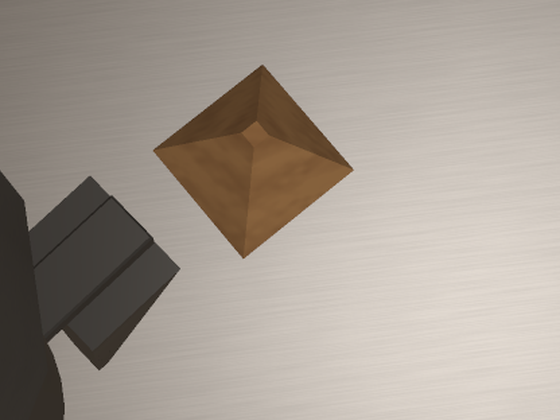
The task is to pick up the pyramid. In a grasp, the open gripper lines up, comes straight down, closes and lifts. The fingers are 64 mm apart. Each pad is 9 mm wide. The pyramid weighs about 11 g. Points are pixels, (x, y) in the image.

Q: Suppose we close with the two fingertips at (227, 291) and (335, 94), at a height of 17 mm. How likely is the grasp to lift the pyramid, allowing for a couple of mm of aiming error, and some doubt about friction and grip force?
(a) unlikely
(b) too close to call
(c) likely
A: a
